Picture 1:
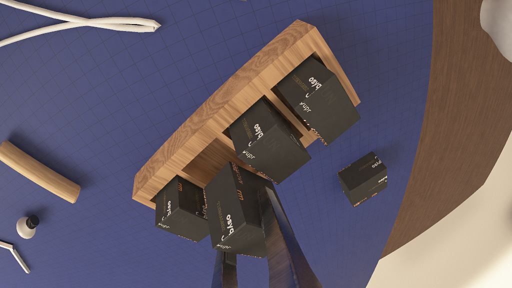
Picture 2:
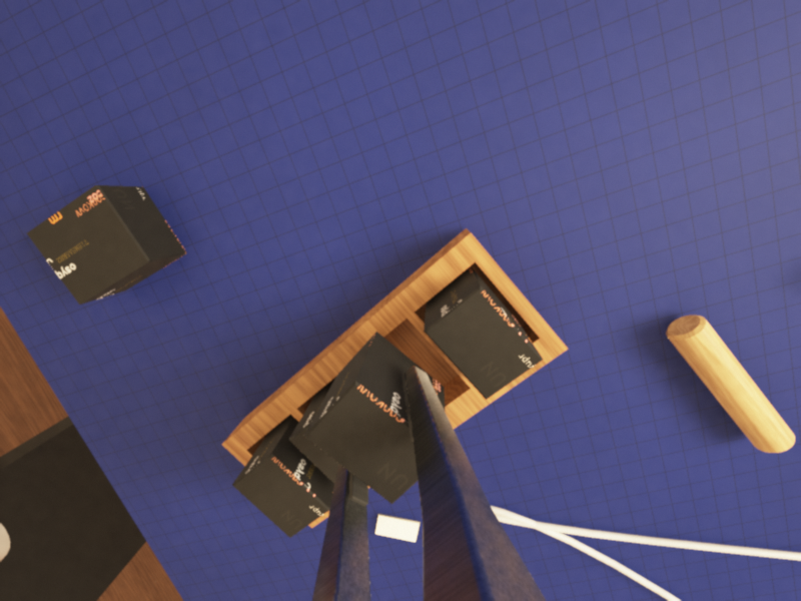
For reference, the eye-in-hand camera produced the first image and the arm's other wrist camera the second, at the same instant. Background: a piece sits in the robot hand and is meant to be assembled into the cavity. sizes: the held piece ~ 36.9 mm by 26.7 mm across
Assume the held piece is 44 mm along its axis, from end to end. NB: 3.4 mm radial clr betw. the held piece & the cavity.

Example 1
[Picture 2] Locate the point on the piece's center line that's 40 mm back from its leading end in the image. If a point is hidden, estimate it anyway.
[376, 438]
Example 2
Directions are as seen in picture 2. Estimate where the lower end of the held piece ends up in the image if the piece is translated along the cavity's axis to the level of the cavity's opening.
[393, 368]
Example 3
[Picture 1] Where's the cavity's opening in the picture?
[222, 170]
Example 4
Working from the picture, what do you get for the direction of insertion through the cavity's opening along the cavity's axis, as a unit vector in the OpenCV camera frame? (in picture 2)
[0.09, -0.27, 0.96]
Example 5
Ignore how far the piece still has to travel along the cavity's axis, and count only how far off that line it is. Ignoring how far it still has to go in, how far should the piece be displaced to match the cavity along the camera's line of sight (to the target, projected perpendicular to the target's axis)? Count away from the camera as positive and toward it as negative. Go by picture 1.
-5 mm
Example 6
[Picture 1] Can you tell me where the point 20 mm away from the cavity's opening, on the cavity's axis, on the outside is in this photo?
[227, 192]
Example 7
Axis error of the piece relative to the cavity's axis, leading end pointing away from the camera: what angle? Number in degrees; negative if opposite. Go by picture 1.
0
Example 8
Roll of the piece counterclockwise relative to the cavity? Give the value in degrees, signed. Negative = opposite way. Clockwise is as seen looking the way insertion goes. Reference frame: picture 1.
8
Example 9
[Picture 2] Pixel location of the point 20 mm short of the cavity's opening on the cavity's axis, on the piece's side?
[408, 398]
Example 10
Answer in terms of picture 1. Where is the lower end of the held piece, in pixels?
[238, 184]
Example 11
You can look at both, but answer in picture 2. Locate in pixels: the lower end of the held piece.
[390, 380]
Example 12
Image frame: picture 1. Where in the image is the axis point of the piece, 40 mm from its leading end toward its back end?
[253, 236]
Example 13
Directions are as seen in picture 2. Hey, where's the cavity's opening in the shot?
[411, 375]
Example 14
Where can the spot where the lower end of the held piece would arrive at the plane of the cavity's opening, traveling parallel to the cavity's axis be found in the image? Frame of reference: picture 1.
[234, 172]
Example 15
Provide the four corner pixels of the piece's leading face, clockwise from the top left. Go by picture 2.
[377, 332], [441, 386], [402, 424], [340, 373]
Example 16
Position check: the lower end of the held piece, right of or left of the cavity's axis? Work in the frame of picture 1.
right
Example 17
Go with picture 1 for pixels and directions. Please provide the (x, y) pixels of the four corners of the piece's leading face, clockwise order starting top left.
[228, 161], [270, 181], [246, 203], [204, 187]
